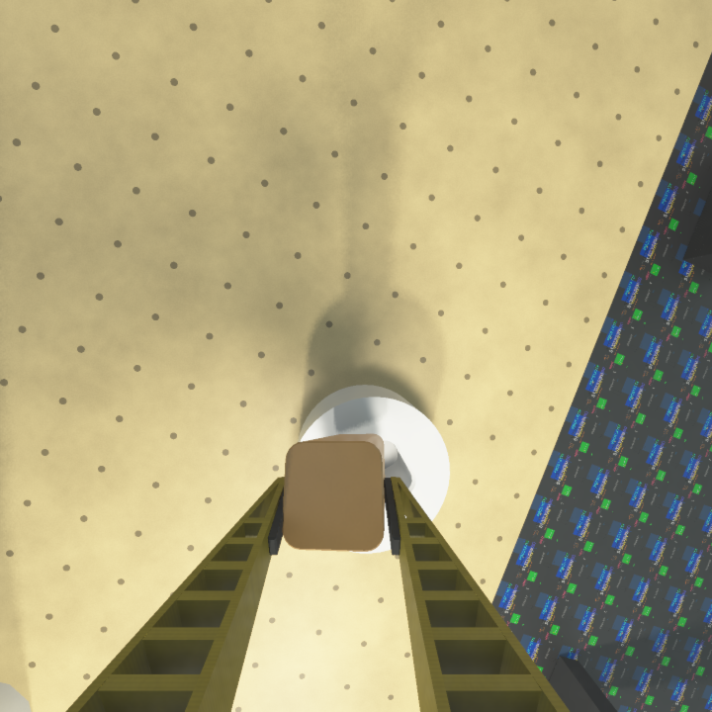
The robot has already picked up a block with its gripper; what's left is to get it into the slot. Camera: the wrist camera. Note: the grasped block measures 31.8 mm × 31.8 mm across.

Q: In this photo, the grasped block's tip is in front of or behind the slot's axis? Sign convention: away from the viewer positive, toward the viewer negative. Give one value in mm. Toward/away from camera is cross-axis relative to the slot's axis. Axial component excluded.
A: -20

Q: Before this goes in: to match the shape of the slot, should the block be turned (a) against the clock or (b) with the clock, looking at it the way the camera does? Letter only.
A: a

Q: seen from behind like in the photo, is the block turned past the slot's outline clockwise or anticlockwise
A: clockwise

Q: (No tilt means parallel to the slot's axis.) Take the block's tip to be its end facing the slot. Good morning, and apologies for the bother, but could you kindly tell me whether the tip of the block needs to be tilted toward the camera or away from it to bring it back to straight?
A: Toward

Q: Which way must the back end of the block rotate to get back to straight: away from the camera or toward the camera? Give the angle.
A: Away from the camera, 20°
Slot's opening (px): (378, 476)
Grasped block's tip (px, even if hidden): (357, 461)
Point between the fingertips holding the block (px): (339, 484)
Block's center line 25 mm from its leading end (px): (353, 467)
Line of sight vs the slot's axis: 28°
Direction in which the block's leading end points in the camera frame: [0.10, 0.24, 0.97]
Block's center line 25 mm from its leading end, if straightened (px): (362, 482)
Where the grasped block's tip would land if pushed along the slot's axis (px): (355, 452)
